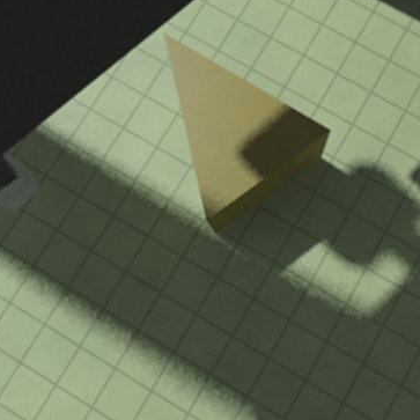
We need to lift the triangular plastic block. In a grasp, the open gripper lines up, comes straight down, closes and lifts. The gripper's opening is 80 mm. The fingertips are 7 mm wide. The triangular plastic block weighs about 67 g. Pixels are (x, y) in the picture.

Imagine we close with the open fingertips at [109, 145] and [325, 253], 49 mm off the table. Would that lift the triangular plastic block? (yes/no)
no
